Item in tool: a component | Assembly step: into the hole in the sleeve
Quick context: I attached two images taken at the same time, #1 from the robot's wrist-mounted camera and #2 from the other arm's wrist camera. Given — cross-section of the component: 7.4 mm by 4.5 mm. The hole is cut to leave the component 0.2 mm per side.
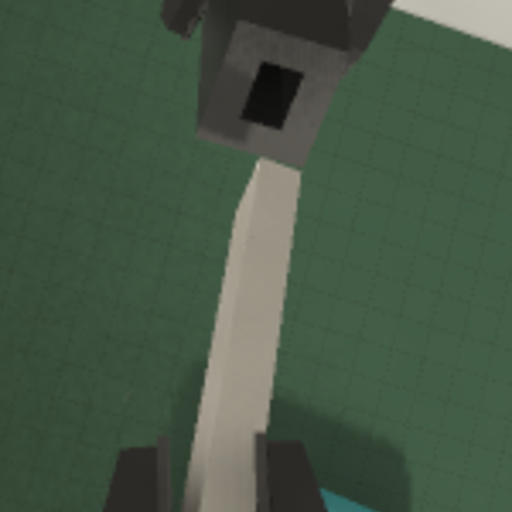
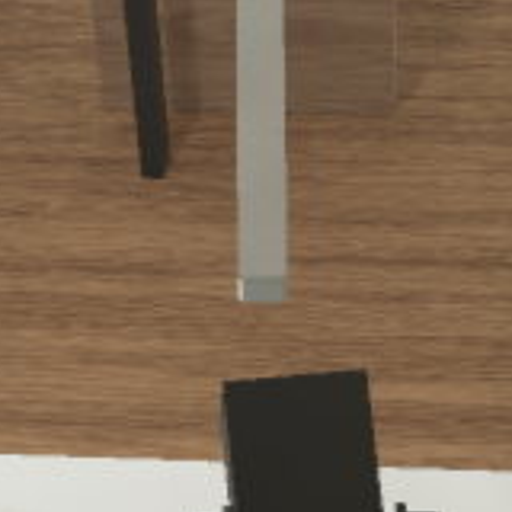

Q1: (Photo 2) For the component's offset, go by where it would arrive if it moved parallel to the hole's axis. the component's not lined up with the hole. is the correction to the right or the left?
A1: to the right
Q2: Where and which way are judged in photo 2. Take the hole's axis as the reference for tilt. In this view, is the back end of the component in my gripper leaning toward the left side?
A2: No
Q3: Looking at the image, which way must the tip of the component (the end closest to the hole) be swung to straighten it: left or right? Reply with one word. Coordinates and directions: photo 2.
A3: right
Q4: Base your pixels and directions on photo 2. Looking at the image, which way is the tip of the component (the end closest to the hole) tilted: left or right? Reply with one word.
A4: left
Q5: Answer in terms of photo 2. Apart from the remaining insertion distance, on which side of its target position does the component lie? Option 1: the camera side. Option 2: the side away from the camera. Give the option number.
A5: 2
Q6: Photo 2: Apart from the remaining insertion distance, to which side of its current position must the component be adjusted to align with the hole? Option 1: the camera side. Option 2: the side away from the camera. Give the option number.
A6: 1
